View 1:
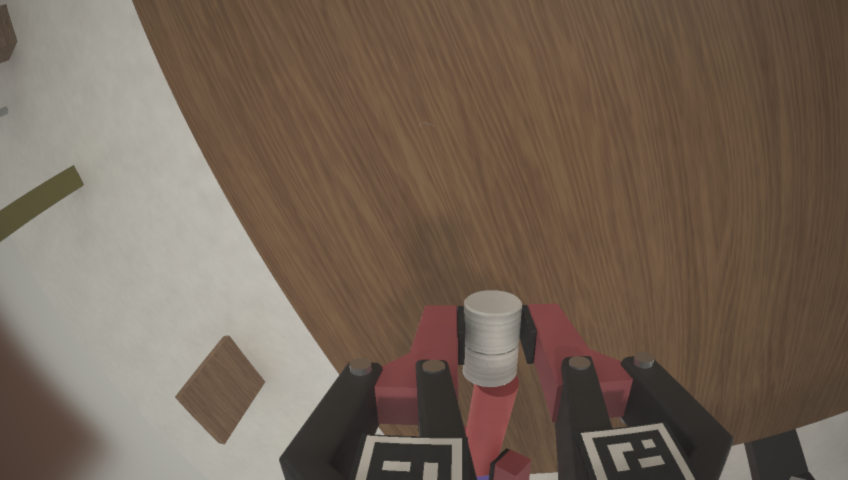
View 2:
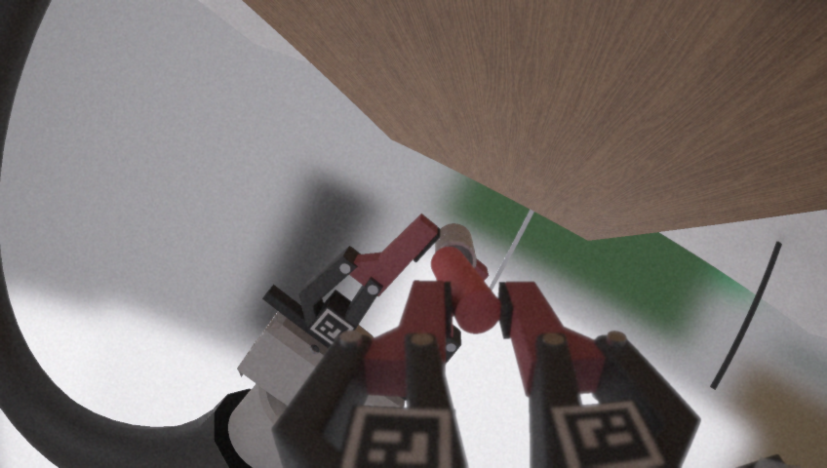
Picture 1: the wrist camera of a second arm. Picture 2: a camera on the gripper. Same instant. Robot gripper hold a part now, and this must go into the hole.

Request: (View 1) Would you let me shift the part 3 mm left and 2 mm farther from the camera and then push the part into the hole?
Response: Not yet. Swing the part's rear end 5° right and 10° closer to the camera, pivoting on its tip. Then make that move, and push it straight in.
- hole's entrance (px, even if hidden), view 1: x=489, y=371
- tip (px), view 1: x=497, y=380
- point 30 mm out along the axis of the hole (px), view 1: x=484, y=441
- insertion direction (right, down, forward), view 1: [-0.03, -0.96, -0.29]
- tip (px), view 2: x=447, y=263
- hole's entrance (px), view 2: x=455, y=261
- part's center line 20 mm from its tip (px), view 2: x=459, y=281
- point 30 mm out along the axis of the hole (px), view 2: x=458, y=297
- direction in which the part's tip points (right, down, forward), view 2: [-0.11, -0.23, 0.97]
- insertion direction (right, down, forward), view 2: [0.06, -0.32, 0.95]
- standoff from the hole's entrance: 2 mm
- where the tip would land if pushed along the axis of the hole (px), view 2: x=447, y=261
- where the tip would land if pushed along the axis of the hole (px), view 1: x=497, y=375
